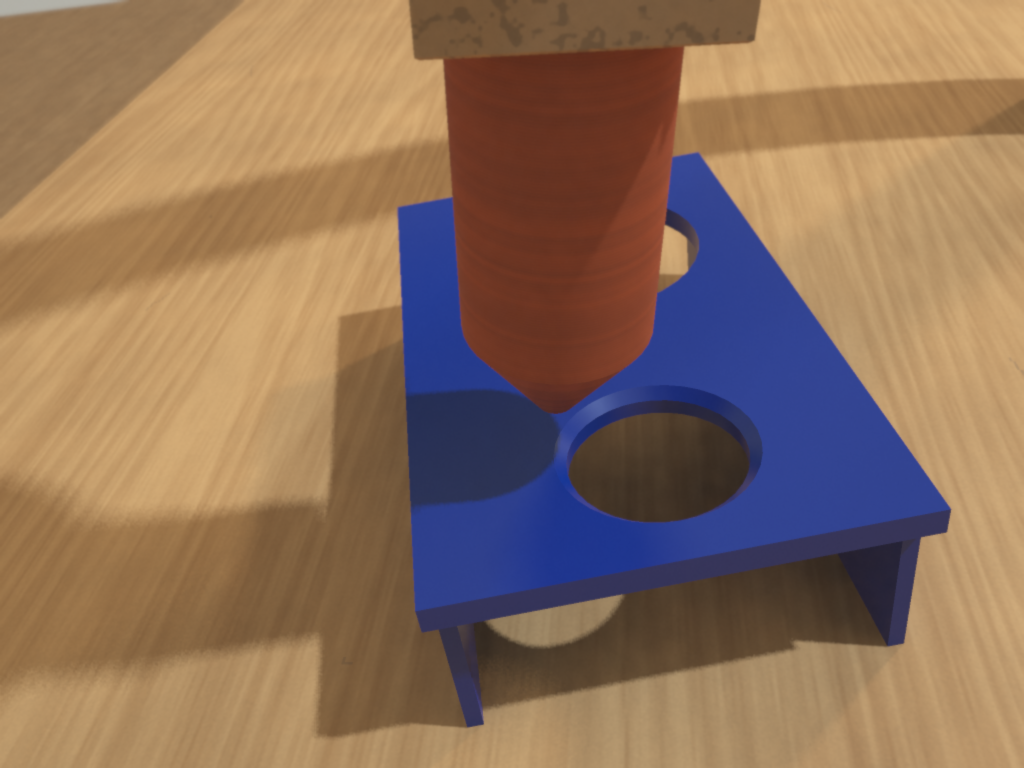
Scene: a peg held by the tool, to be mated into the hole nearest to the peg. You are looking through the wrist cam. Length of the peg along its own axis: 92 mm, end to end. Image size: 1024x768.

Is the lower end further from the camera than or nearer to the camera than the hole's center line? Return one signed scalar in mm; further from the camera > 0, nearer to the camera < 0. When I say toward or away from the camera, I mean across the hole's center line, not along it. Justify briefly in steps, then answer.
Lower end at (555, 400), hole at (656, 448)
Gap along the axis ≈ 8.6 mm
Pushed straight in, it lands at (561, 438)
Its miss has a component of 19.7 px further from the camera
Scale that way ≈ 3.74 px/mm
Offset = 19.7 / 3.74 = 5.3 mm
Final answer: 5.3

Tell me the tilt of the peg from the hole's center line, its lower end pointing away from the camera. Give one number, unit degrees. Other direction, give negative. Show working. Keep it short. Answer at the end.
If it were straight, the peg would be seen about 52° from end-on
It's seen about 45° from end-on
Its back end leans 52 - 45 = 7° nearer to the camera, so its lower end points further from the camera
Final answer: 7

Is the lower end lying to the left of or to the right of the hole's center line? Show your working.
Lower end at (555, 400), hole at (656, 448)
Gap along the axis ≈ 8.6 mm
Pushed straight in, it lands at (561, 438)
Its miss has a component of 93.5 px to the left
Scale that way ≈ 5.73 px/mm
Offset = 93.5 / 5.73 = 16.3 mm
Final answer: Left
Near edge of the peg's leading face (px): (555, 413)
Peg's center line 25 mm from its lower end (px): (557, 285)
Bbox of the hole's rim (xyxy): [565, 392, 750, 513]
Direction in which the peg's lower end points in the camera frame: [0.01, 0.73, 0.68]
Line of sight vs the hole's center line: 49°
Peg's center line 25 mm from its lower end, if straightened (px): (537, 276)
